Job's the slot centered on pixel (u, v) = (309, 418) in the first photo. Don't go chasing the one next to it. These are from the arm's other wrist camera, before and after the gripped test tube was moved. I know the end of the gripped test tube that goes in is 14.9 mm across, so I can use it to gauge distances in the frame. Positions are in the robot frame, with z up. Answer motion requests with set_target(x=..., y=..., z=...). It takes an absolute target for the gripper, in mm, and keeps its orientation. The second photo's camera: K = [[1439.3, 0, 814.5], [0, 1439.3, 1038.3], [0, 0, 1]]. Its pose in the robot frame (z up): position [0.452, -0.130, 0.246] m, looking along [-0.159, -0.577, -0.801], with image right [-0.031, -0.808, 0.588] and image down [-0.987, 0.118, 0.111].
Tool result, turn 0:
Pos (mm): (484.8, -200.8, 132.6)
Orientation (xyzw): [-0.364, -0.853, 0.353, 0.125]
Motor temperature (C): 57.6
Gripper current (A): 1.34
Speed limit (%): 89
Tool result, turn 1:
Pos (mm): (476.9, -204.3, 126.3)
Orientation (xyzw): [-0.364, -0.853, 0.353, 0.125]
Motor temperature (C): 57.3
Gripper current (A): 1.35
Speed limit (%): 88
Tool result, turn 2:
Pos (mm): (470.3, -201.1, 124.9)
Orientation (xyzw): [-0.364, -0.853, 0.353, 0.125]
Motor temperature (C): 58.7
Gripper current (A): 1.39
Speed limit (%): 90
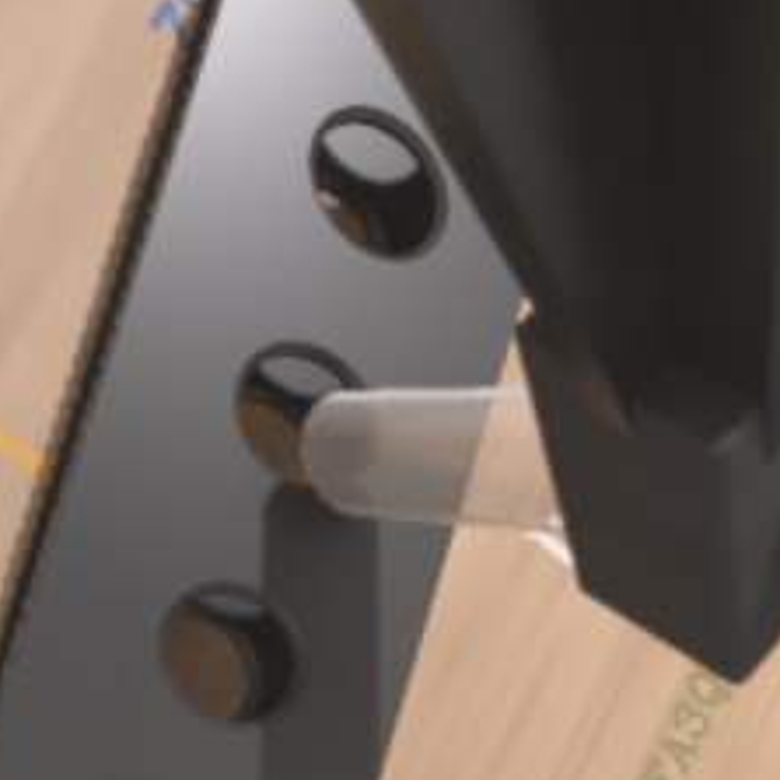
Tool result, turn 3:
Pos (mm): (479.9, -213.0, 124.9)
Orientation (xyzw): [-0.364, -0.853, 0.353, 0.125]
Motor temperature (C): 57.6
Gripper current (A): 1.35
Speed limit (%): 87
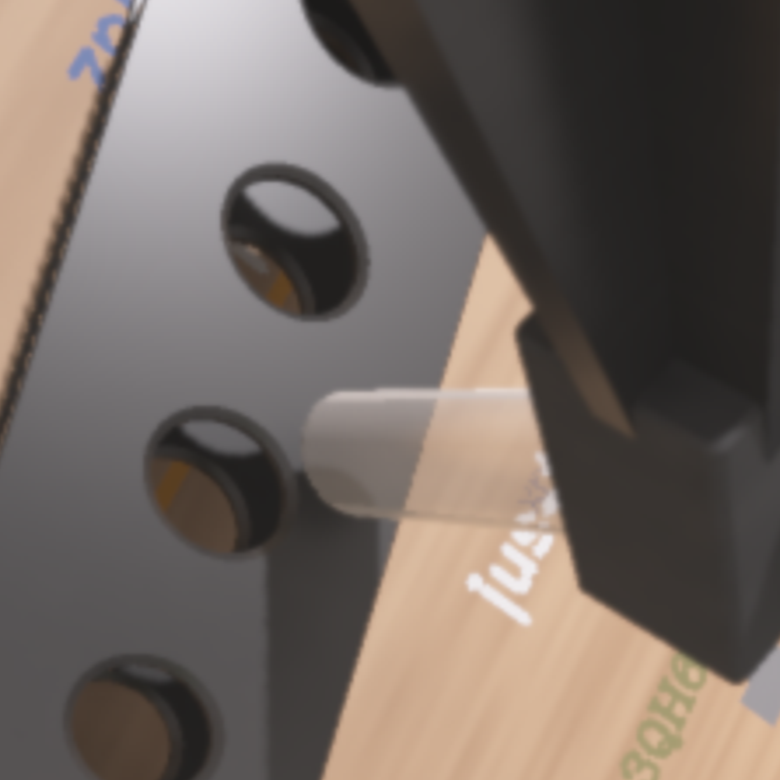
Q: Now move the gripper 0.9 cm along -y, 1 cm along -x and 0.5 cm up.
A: set_target(x=469.9, y=-222.0, z=129.9)
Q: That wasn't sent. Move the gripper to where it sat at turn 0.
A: set_target(x=484.8, y=-200.8, z=132.6)
